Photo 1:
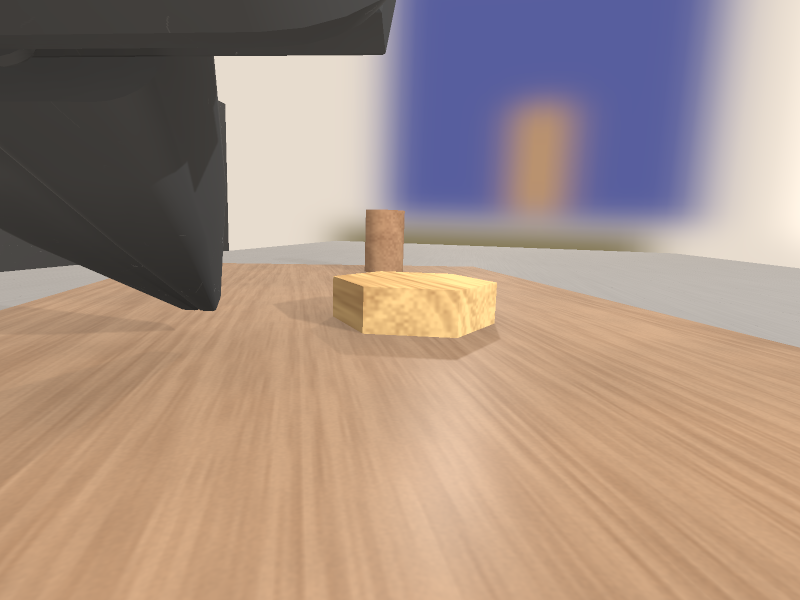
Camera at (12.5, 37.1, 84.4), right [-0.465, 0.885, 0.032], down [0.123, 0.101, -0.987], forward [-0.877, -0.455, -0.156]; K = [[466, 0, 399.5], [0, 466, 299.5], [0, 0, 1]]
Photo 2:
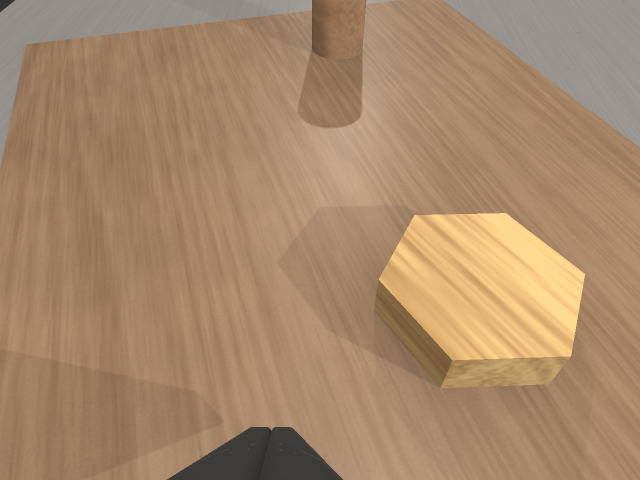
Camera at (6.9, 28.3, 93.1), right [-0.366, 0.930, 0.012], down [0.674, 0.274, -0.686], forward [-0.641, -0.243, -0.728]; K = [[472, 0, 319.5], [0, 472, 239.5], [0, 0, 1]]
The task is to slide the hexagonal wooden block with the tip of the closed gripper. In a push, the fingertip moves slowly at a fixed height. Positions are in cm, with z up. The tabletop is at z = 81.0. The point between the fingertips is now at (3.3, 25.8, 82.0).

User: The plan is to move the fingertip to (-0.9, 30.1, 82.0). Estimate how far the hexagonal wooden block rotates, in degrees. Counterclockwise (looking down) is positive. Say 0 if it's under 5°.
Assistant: 20

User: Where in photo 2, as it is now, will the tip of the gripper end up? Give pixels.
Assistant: (486, 350)

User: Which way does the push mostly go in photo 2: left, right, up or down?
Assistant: right

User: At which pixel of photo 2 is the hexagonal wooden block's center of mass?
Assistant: (476, 292)

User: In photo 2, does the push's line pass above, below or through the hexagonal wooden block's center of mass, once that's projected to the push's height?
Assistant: Below it
